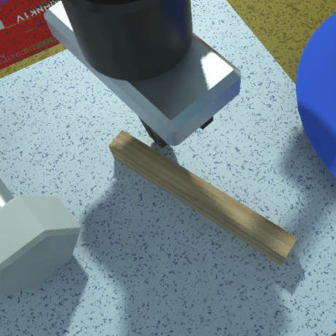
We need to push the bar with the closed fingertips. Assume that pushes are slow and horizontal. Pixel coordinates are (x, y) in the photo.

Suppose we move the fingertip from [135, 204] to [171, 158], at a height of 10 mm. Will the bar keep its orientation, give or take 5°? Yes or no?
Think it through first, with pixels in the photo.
In the photo, it goes mostly up.
The center of mass is at [198, 195].
The push's line passes left of the center of mass.
Pushing up, left of the center of mass, turns it clockwise.
Answer: No
